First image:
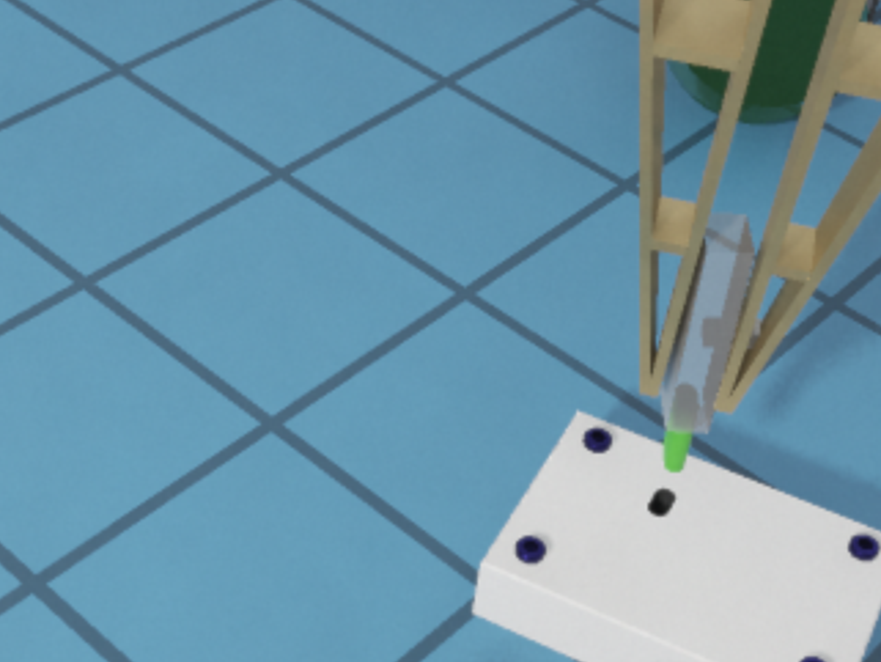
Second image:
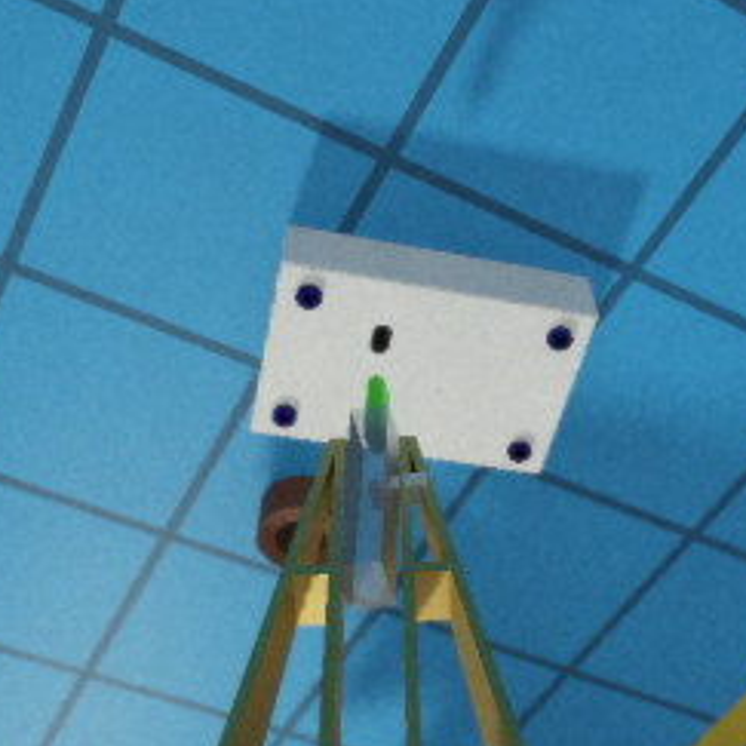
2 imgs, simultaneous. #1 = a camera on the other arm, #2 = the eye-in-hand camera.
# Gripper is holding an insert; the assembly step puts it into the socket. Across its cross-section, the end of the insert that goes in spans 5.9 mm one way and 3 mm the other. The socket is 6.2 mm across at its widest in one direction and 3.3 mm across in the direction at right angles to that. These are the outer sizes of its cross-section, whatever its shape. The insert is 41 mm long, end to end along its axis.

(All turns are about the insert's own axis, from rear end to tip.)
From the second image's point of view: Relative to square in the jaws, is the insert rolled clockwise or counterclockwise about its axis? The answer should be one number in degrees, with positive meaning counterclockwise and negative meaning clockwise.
13
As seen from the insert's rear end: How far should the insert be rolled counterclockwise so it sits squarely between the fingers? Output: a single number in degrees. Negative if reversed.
-13
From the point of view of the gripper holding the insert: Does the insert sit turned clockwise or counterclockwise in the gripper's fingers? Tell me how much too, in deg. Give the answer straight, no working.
13 degrees counterclockwise
